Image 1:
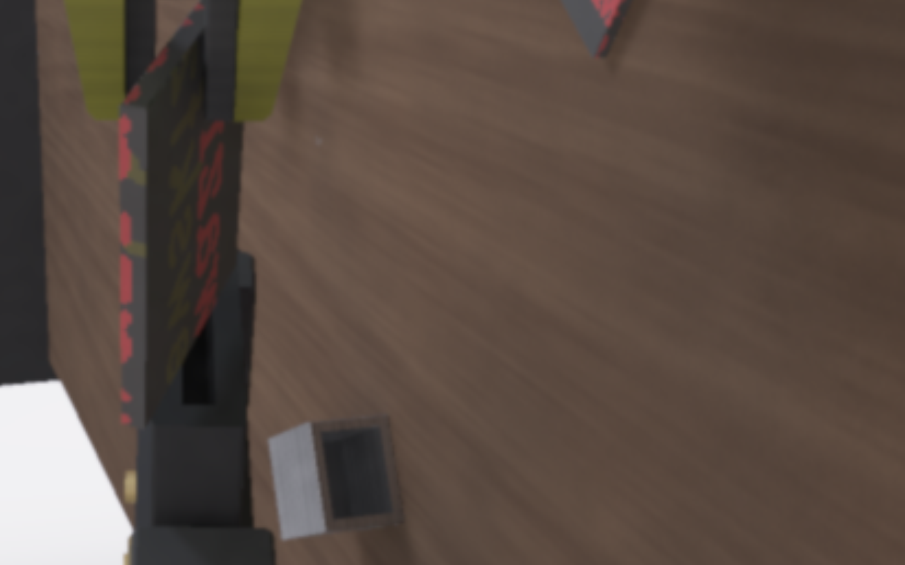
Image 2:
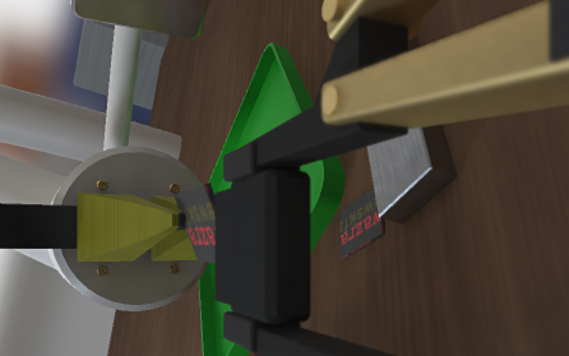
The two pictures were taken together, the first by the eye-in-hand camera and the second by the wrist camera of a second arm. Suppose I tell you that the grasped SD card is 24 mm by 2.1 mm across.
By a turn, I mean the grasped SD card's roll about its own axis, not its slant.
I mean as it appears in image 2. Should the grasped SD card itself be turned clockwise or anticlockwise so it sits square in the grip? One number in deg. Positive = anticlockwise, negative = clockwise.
-21
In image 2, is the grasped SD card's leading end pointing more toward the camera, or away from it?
Toward
